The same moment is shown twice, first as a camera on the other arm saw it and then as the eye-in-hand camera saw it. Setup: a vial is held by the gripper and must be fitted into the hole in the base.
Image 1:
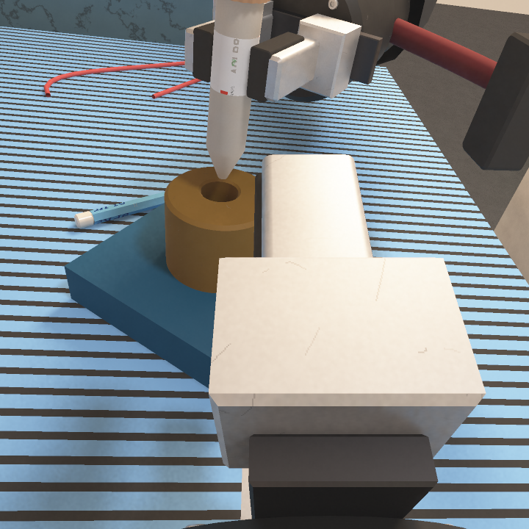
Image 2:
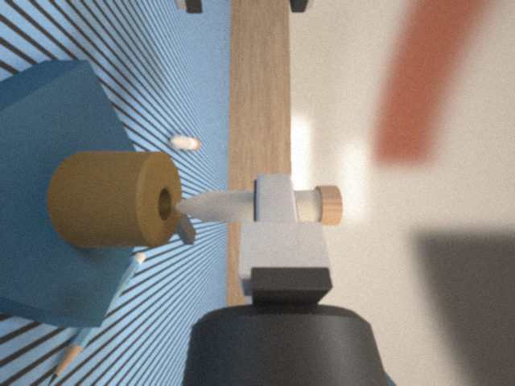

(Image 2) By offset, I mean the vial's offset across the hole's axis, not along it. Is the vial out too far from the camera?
No
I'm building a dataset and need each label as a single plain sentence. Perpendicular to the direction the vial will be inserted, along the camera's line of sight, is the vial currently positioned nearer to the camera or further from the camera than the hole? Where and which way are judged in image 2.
It is positioned nearer to the camera.
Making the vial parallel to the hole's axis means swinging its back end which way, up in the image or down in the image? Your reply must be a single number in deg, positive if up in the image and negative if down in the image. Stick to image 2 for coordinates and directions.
-1
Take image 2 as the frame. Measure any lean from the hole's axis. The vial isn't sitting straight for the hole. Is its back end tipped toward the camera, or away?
Toward
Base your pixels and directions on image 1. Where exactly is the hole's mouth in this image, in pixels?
[219, 189]
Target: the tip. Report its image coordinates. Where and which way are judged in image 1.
[222, 176]
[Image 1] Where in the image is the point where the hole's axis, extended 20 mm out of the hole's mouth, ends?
[222, 156]
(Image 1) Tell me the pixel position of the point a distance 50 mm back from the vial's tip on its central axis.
[232, 82]
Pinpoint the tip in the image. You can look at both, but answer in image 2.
[177, 206]
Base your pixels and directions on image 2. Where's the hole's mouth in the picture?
[166, 204]
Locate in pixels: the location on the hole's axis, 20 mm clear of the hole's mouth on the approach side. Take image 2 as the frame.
[198, 204]
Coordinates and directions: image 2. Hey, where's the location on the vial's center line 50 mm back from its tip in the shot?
[258, 206]
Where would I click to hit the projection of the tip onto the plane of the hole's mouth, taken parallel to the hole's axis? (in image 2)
[165, 206]
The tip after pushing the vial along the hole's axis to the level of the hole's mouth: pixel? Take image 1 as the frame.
[221, 188]
